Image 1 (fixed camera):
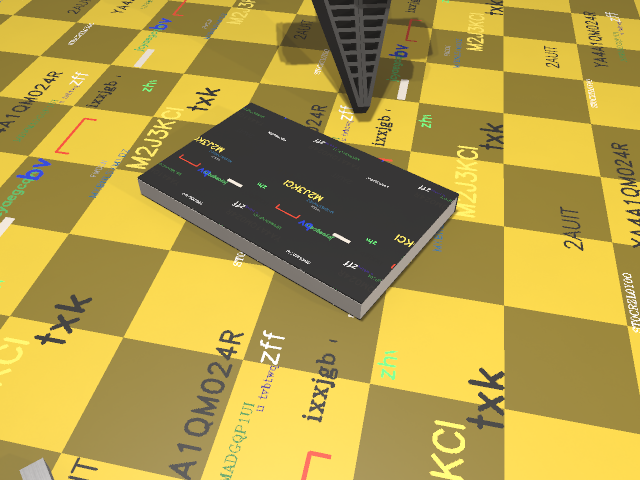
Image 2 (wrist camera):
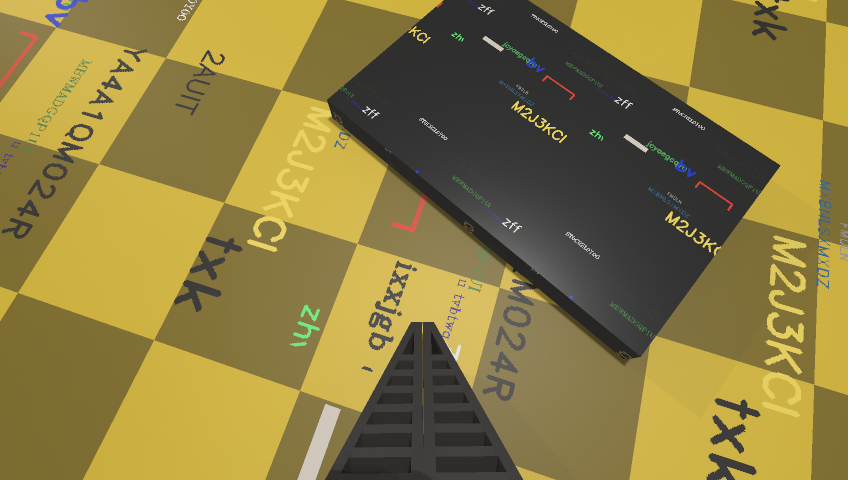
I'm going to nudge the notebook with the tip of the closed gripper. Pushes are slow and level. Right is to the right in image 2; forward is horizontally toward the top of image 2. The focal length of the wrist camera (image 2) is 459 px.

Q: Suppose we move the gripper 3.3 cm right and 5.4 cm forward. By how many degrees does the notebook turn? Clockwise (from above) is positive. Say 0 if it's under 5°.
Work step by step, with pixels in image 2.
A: The push goes from (422, 341) to (511, 193).
In image 2, it goes mostly up.
The center of mass is at (543, 140).
The push's line passes through the center of mass.
Pushing up, through the center of mass, slides it with almost no turn.
Answer: 0

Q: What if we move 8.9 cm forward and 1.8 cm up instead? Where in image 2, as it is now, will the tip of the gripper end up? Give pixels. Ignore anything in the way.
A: (422, 83)

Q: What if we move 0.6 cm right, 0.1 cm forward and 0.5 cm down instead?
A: (440, 340)

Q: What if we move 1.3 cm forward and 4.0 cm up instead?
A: (422, 272)

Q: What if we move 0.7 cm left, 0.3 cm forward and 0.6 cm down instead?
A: (403, 334)

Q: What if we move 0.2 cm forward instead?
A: (422, 336)

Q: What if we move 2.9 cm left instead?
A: (333, 341)
